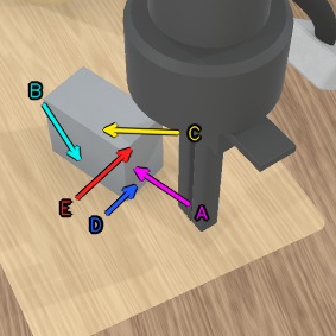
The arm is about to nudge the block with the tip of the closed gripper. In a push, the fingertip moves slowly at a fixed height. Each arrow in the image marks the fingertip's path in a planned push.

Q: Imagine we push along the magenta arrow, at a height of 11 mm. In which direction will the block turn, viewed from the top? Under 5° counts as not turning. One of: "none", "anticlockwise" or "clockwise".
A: none
